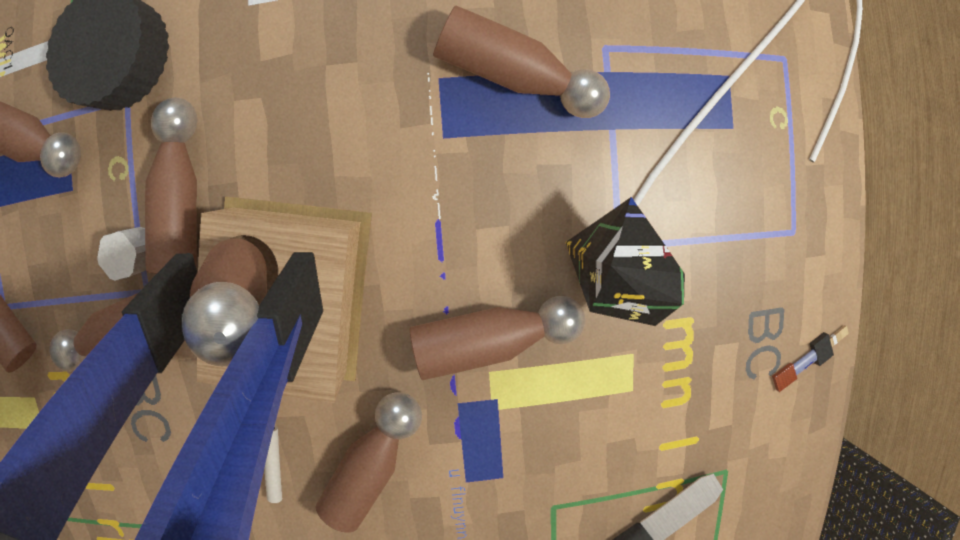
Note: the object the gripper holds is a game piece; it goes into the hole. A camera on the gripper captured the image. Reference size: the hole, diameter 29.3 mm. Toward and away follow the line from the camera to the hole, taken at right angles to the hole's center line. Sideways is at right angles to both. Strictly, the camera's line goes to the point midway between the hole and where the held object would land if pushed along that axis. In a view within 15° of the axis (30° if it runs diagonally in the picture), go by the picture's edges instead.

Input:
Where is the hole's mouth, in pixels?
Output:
(245, 270)
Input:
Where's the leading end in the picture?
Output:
(235, 270)
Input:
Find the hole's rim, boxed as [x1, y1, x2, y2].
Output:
[213, 235, 278, 305]
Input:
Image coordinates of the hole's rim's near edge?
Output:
(274, 255)
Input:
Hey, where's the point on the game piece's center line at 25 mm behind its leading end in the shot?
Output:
(231, 285)
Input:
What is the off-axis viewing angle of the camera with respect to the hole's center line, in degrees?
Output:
21
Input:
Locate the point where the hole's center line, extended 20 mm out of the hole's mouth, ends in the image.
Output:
(228, 279)
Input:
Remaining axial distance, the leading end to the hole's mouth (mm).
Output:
6.4 mm
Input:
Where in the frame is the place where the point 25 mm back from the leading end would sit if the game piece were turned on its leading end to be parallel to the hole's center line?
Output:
(212, 282)
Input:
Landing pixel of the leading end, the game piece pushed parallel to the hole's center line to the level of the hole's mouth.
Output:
(240, 267)
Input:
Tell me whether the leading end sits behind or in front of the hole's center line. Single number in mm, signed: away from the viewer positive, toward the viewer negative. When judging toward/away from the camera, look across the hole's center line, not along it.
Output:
1.4
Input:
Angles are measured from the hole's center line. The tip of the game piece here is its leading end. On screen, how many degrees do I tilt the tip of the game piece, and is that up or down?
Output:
10°, down
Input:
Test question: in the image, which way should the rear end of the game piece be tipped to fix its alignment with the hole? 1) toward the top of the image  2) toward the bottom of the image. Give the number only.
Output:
1
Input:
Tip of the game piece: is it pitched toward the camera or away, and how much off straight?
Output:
Away, 14°
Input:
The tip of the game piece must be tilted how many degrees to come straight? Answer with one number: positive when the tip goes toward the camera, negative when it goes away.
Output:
+14°
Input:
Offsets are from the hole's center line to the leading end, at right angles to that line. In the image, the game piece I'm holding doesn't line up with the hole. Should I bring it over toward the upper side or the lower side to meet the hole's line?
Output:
lower
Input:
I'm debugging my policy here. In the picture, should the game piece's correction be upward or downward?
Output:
Downward
